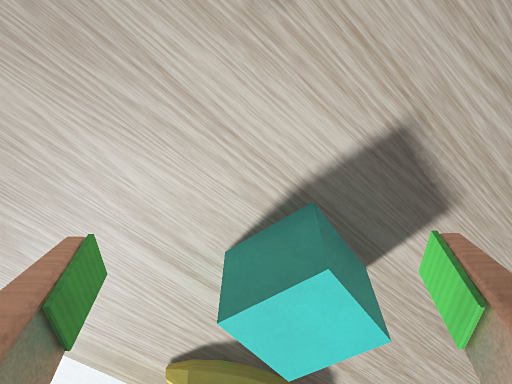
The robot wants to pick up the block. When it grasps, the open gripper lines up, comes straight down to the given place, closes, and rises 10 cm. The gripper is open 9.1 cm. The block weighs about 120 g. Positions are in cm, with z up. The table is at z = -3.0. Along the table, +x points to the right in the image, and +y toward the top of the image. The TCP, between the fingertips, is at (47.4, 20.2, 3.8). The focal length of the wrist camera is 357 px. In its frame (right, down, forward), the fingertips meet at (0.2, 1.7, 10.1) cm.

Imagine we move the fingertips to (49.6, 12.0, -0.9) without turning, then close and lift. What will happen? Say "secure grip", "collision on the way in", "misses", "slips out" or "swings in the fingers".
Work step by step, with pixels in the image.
Open fingertips: (214, 310) and (390, 309)
Their height above the table: 2.1 cm
Way in: clear.
The fingers overlap it by 2.5 cm from their tips.
They meet a corner or a slope.
That's too steep for friction to hold.
Answer: slips out
